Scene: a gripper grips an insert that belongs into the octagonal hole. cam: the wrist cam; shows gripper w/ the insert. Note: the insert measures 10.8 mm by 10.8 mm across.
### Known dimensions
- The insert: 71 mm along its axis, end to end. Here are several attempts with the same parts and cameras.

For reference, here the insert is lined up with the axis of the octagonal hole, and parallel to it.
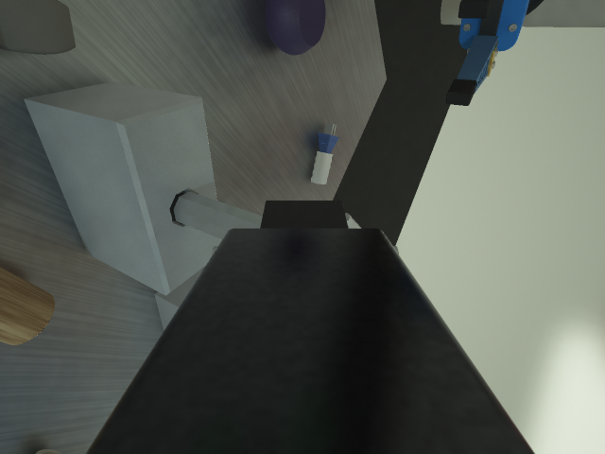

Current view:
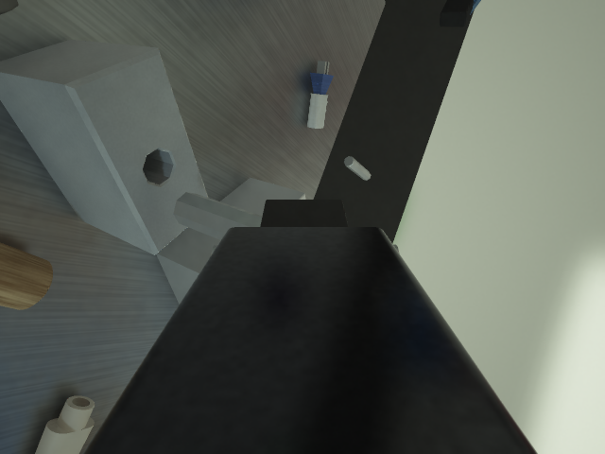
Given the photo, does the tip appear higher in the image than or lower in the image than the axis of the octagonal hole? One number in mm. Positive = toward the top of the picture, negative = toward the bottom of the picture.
-10.1

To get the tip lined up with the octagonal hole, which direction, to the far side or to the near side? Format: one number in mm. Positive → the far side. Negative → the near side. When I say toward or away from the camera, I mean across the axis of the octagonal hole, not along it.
-6.5
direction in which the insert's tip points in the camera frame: [-0.85, -0.28, 0.44]
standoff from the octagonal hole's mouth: 10.6 mm

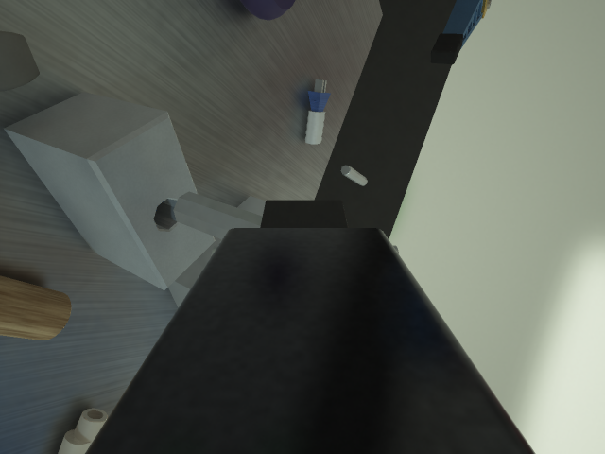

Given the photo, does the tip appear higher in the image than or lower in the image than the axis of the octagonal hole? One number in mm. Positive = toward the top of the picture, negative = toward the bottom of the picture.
+4.5

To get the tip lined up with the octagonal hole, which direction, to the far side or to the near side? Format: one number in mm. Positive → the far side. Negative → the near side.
+6.3
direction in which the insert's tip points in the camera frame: [-0.85, -0.28, 0.44]
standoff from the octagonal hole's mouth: 12.0 mm

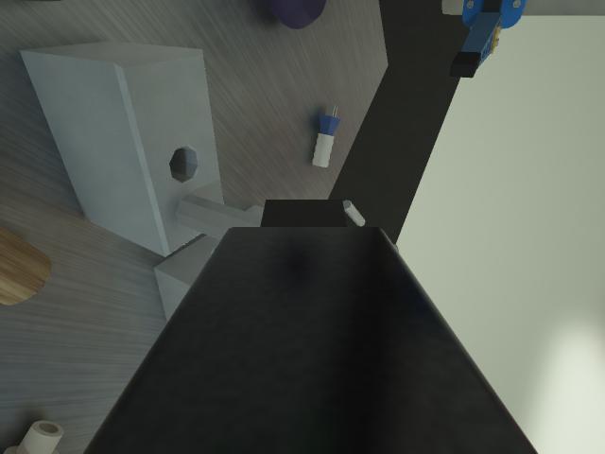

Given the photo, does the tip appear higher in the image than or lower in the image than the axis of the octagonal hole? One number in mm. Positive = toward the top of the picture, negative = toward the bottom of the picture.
-14.4

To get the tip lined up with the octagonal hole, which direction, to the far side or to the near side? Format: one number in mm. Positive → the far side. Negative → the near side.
-5.5
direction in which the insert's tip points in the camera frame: [-0.85, -0.27, 0.46]
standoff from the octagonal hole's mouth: 2.1 mm

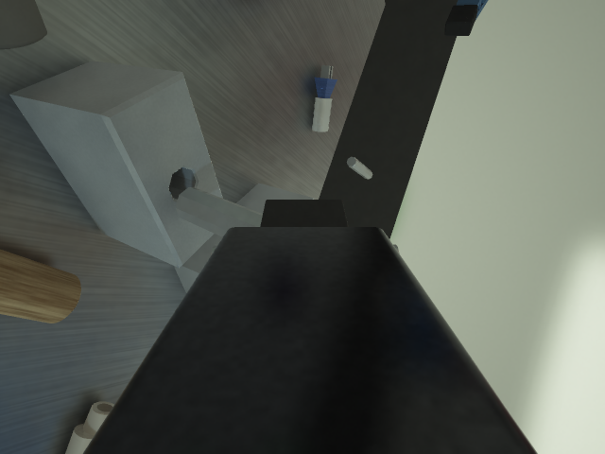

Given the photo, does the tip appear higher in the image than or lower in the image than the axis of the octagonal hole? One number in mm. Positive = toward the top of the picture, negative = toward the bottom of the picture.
-5.4

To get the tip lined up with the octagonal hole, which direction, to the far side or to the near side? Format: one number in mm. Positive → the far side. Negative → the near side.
+1.1
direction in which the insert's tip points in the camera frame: [-0.84, -0.32, 0.44]
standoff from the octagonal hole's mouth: 5.4 mm

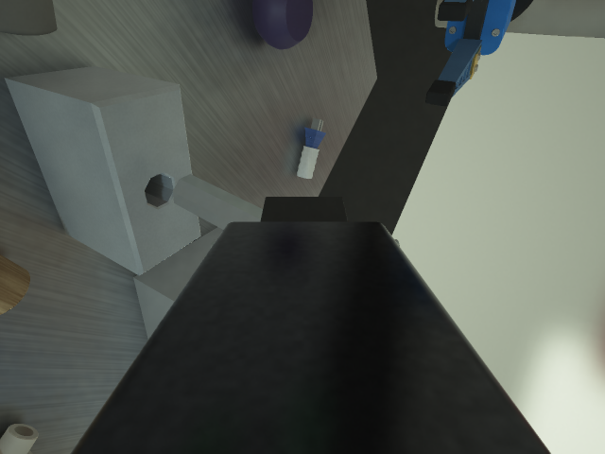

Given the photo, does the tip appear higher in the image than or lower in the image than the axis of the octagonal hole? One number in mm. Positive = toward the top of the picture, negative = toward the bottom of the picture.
+3.2

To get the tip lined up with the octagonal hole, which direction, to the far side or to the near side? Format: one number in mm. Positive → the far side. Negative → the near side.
+2.4
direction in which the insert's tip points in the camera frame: [-0.84, -0.40, 0.37]
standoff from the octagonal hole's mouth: 12.5 mm

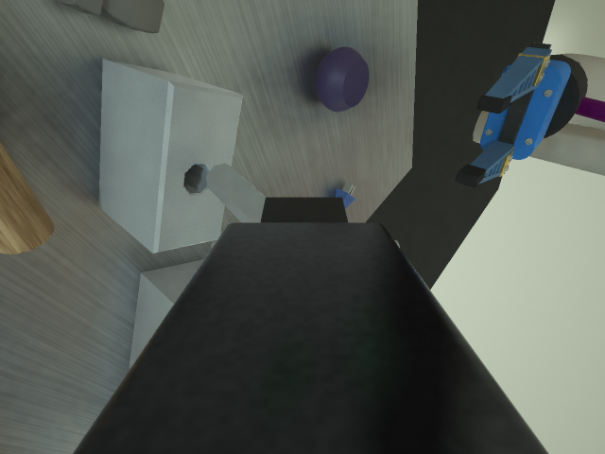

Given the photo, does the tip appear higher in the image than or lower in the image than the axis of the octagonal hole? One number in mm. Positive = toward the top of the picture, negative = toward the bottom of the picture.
+4.5
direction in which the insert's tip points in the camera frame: [-0.59, -0.51, 0.62]
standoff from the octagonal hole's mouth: 9.7 mm

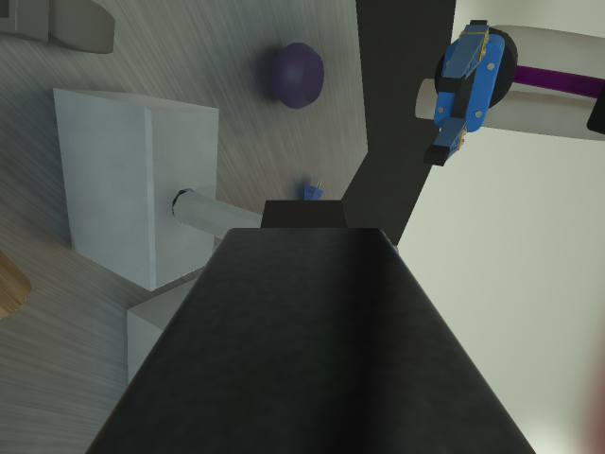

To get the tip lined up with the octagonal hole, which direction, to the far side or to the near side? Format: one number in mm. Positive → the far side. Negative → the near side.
+4.6
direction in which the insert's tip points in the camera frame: [-0.86, -0.29, 0.43]
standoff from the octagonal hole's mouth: 4.1 mm
